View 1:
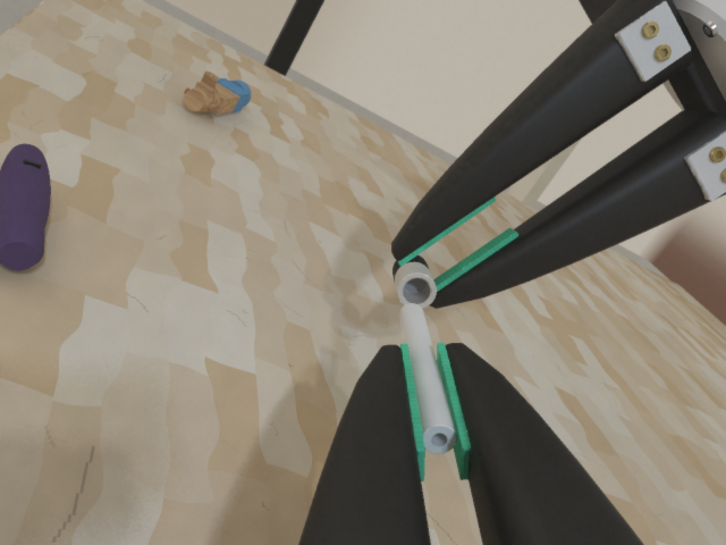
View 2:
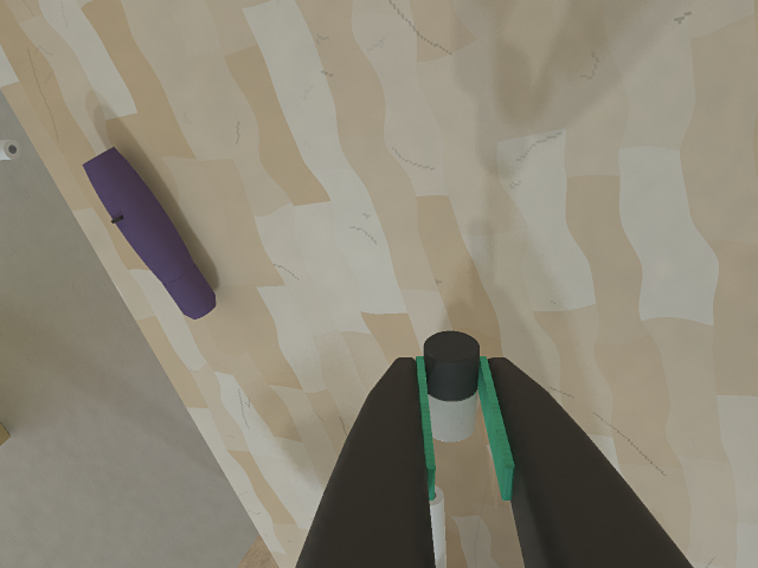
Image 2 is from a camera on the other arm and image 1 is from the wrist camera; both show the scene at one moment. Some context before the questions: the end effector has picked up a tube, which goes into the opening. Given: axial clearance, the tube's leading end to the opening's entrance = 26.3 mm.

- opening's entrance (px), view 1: (416, 291)
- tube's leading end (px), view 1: (411, 314)
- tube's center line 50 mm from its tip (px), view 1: (432, 409)
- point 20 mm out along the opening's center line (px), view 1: (423, 313)
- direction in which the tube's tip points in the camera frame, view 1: [-0.03, -0.36, 0.93]
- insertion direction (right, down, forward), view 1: [-0.02, -0.30, 0.96]
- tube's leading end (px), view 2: (430, 495)
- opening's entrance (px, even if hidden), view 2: (448, 425)
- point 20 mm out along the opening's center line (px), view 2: (447, 484)
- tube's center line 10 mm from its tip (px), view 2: (431, 520)
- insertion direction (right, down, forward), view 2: [-0.02, -0.87, -0.49]
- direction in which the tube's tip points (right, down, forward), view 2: [-0.08, -0.85, -0.52]
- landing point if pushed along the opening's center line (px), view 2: (431, 419)
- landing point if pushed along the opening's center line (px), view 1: (403, 286)

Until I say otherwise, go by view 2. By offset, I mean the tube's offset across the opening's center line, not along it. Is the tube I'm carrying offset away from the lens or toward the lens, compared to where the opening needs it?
It's offset away from the lens.

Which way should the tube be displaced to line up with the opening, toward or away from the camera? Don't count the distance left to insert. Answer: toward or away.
toward

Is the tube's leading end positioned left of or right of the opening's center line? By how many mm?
left, 4 mm

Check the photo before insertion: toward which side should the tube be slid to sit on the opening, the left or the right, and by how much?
The right, 4 mm

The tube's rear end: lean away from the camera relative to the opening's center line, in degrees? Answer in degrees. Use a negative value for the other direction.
+2

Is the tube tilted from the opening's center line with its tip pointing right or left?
left

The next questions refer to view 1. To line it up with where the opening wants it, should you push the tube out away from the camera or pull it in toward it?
Push out

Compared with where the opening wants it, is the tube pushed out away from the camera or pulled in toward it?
Pulled in
